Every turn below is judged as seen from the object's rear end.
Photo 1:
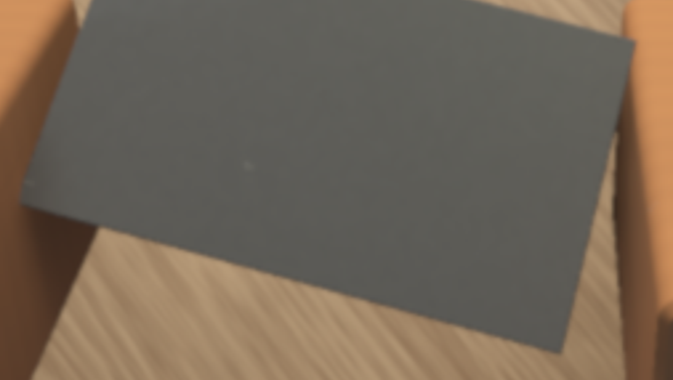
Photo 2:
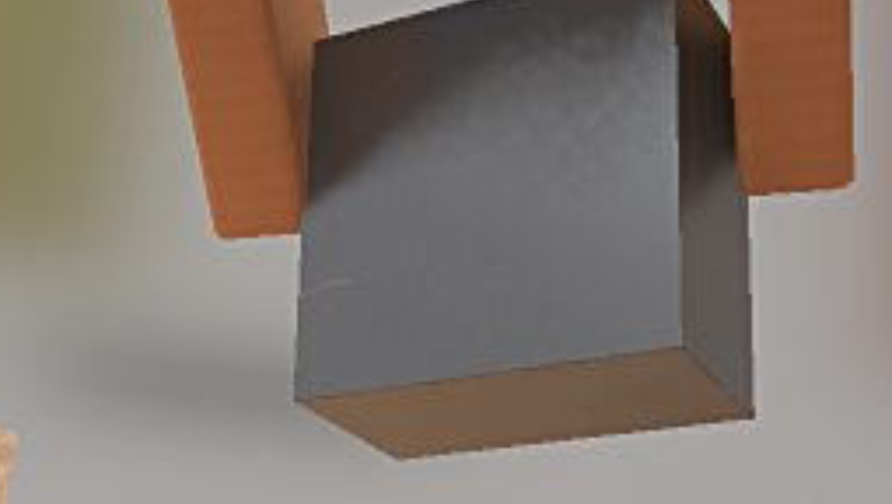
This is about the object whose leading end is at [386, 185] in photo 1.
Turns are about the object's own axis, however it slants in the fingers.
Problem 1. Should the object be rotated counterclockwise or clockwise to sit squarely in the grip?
Counterclockwise
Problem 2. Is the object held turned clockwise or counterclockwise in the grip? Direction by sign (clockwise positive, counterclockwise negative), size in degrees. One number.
13.9
